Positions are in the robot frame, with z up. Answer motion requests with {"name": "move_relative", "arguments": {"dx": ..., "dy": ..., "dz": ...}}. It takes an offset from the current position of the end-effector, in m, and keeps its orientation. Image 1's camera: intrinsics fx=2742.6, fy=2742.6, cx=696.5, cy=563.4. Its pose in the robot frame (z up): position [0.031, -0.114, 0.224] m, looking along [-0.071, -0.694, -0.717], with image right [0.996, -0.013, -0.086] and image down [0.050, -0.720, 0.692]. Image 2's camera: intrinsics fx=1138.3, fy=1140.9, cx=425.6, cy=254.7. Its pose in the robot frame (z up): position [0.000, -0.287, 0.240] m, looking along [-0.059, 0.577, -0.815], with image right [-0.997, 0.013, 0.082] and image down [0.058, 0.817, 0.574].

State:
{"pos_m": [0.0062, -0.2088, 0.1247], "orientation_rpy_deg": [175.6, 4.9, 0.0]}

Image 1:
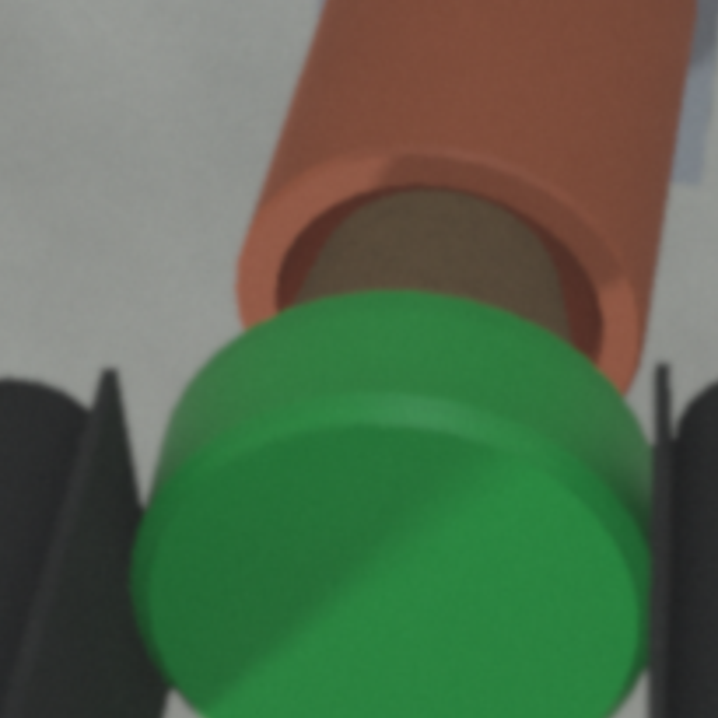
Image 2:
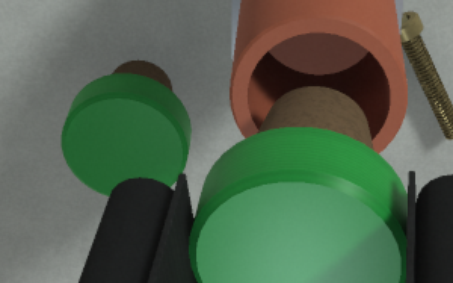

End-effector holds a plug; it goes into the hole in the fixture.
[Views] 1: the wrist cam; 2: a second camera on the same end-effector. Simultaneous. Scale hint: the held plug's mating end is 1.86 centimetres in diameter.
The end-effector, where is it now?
[0.0062, -0.2088, 0.1247]
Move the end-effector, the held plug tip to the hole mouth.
{"name": "move_relative", "arguments": {"dx": -0.0005, "dy": -0.0036, "dz": -0.0024}}
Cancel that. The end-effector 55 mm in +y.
{"name": "move_relative", "arguments": {"dx": 0.0000, "dy": 0.0550, "dz": 0.0000}}
